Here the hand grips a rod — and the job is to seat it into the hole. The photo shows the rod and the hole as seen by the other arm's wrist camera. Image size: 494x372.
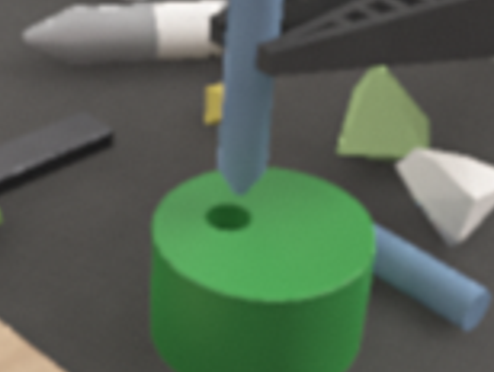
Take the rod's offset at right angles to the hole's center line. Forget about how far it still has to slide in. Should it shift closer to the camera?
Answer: Yes

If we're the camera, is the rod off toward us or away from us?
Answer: away from us

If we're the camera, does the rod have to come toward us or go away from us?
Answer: toward us

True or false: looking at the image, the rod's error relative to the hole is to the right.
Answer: True

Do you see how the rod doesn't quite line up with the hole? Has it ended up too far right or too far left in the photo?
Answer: It's ended up too far right.

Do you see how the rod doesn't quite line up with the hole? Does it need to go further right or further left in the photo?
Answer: It needs to go further left.
